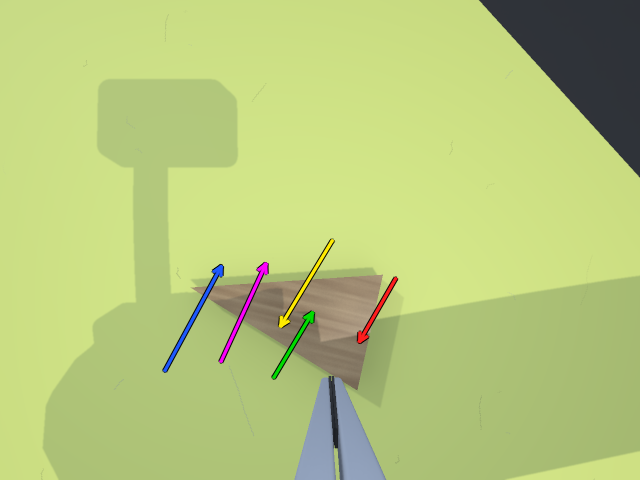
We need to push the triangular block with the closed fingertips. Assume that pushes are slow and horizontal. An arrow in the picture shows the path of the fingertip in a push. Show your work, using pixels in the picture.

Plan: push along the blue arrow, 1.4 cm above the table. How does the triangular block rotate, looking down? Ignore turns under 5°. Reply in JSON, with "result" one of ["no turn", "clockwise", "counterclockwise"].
Center of mass: (310, 315)
Path: (164, 370) to (221, 266)
Looking along the push, its line passes 6.2 cm left of the center of mass.
Pushing on the left turns it clockwise.
Answer: {"result": "clockwise"}
